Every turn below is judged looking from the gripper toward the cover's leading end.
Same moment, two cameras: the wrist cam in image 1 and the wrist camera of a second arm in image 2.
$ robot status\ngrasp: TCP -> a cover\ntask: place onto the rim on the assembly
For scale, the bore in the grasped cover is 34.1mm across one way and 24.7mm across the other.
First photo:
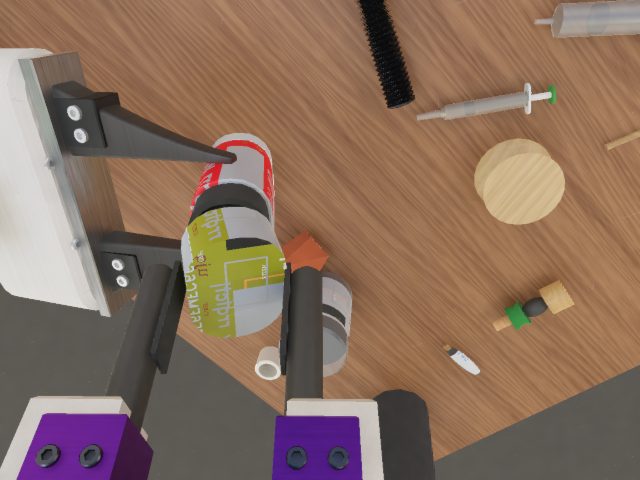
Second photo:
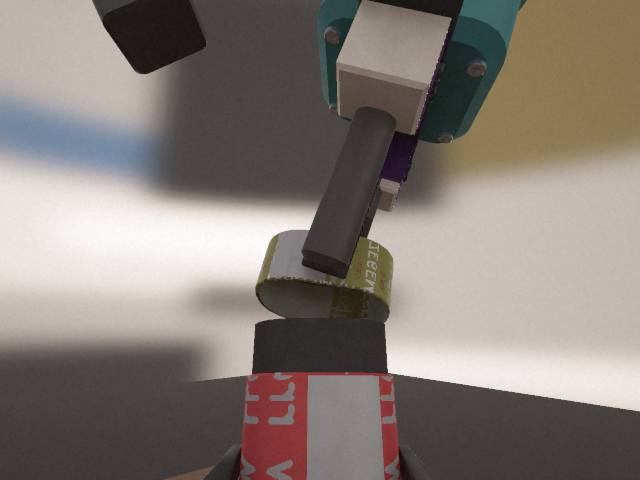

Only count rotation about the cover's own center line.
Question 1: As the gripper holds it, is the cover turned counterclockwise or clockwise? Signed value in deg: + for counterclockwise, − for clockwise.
-2
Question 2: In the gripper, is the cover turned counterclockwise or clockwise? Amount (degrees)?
2° clockwise
